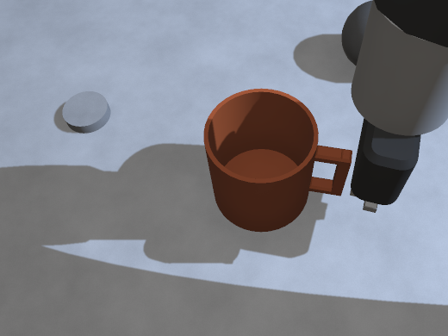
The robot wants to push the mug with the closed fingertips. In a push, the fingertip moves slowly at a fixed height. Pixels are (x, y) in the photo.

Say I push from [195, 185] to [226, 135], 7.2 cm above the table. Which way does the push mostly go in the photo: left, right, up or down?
up

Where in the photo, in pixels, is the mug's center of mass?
[267, 168]

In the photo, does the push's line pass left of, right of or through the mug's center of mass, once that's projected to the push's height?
Left of it

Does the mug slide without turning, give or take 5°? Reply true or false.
false
